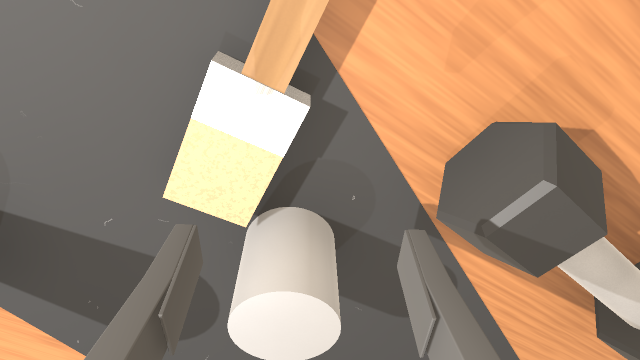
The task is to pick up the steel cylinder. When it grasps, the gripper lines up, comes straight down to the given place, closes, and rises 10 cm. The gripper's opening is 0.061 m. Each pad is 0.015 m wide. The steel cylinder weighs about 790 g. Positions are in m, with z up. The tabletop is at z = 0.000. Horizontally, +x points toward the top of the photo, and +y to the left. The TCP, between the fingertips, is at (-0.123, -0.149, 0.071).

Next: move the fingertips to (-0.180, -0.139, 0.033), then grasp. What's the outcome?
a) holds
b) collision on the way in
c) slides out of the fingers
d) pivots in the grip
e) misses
a

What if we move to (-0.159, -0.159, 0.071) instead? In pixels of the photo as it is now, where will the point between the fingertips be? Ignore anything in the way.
(330, 320)

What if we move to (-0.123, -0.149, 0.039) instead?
(303, 187)

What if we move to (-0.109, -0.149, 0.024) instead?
(303, 136)

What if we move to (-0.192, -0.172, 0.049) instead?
(355, 324)
